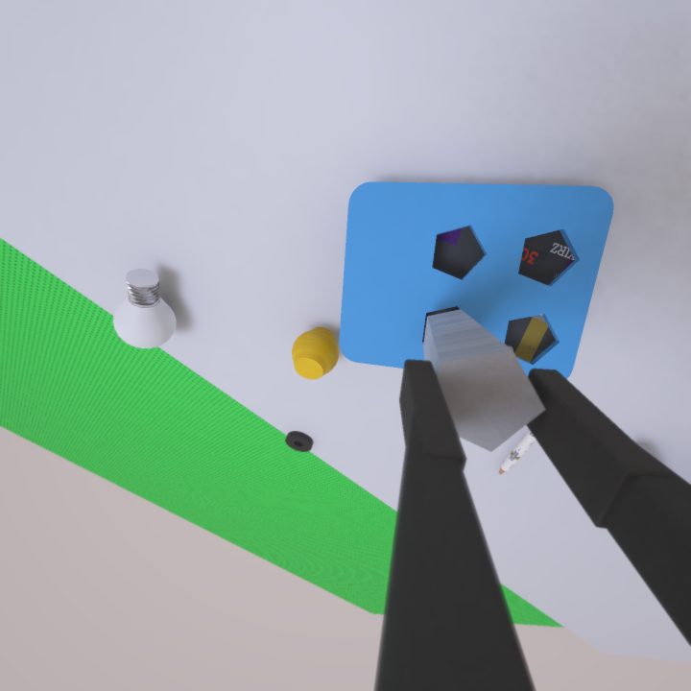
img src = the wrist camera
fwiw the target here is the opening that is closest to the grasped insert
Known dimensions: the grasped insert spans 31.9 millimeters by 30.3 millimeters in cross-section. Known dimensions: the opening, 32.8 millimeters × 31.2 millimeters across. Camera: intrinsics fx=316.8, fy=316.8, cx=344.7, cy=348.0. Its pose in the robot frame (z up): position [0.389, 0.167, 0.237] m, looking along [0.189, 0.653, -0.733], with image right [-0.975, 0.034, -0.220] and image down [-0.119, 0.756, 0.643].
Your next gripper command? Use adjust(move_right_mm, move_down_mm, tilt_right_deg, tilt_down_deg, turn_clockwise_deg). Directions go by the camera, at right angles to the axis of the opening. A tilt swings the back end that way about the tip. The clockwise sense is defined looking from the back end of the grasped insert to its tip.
adjust(0.0, -0.1, 0, 0, 0)
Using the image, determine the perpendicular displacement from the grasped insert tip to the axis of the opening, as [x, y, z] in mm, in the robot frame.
[0.0, -0.1, -0.1]
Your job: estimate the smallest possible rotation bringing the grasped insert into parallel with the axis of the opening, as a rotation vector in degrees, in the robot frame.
[0, 0, 0]
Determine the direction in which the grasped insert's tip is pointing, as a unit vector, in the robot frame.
[0.00, 0.46, -0.89]
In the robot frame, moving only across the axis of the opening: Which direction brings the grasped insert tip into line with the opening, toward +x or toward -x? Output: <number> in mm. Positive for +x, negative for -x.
0
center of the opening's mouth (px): (445, 330)
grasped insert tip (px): (447, 334)
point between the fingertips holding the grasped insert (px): (474, 386)
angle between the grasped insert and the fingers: 14 degrees
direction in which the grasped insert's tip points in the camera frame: [0.21, -0.22, 0.95]
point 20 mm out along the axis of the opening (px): (448, 335)
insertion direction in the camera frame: [0.21, -0.22, 0.95]
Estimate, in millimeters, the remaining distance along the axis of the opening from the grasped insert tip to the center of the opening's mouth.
Hard to tell from nearly end-on: roughly 7 to 29 mm. A side view would help.
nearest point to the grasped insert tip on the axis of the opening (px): (447, 334)
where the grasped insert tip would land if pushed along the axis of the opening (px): (445, 330)
